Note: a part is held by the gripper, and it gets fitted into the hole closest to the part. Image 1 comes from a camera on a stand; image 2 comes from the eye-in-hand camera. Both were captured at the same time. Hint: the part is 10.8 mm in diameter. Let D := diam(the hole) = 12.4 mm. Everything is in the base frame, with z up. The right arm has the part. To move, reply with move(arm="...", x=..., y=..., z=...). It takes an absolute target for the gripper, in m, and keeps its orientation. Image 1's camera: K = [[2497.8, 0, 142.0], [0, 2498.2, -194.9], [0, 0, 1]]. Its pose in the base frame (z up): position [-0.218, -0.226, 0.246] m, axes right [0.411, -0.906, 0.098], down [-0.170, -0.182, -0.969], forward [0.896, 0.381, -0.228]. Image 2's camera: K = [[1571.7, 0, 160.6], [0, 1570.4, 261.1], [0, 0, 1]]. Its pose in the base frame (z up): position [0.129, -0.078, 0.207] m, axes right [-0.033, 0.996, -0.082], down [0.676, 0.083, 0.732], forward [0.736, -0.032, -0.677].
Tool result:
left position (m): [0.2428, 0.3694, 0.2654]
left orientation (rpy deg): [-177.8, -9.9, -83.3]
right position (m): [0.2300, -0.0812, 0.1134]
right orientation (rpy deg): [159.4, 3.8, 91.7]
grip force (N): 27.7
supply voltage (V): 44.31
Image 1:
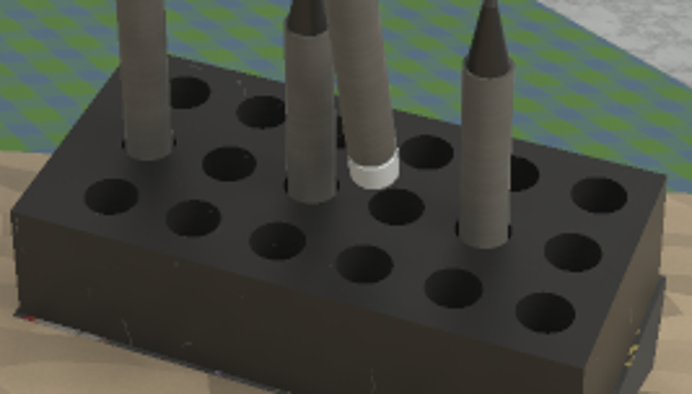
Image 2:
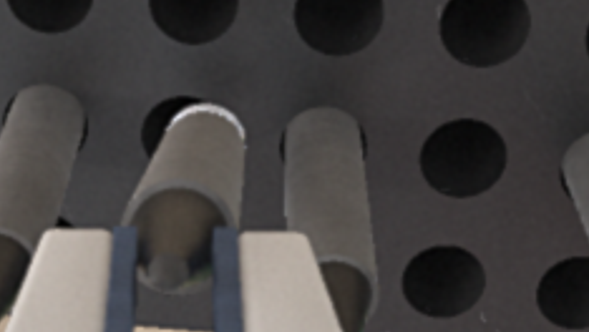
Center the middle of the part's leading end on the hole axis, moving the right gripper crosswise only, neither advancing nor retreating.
move(arm="right", x=0.2341, y=-0.0845, z=0.1149)

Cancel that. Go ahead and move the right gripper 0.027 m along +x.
move(arm="right", x=0.2570, y=-0.0812, z=0.1134)
